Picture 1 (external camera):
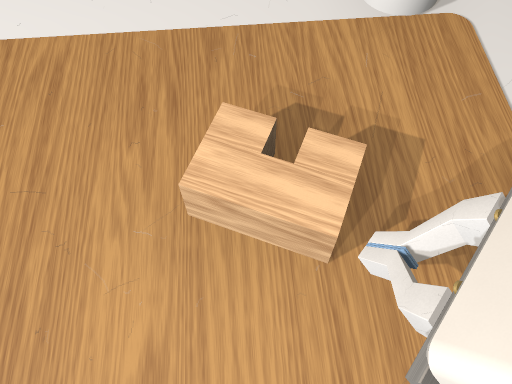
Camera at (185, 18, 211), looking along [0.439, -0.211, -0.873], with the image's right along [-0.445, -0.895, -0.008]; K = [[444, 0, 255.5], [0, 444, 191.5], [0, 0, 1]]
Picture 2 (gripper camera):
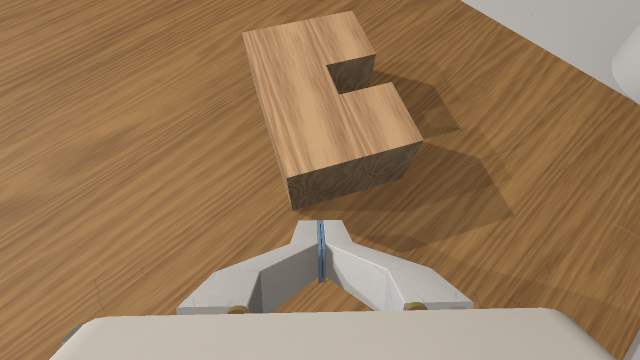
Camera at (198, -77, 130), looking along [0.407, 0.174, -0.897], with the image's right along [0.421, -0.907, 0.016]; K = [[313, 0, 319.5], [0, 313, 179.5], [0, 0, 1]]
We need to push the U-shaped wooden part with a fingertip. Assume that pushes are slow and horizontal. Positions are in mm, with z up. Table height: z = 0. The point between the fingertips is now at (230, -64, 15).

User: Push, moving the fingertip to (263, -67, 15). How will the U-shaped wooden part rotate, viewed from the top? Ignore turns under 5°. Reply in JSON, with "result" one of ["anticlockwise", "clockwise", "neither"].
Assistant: {"result": "anticlockwise"}
